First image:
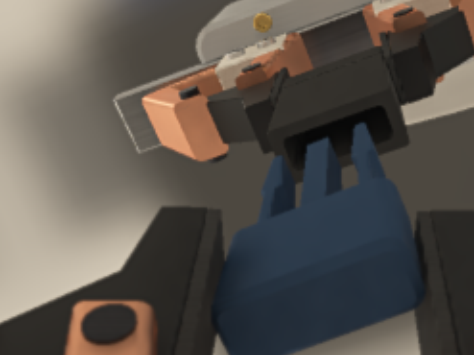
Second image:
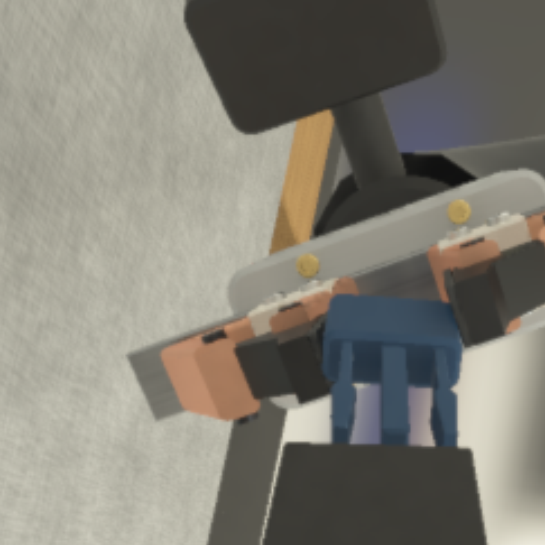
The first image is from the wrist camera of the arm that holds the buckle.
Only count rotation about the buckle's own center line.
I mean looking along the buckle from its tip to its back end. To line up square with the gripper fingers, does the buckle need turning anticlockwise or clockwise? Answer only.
anticlockwise

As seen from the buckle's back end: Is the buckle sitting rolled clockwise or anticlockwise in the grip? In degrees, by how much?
anticlockwise, 24°

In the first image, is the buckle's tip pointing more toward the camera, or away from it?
away

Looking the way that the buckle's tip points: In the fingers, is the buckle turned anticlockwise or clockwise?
anticlockwise
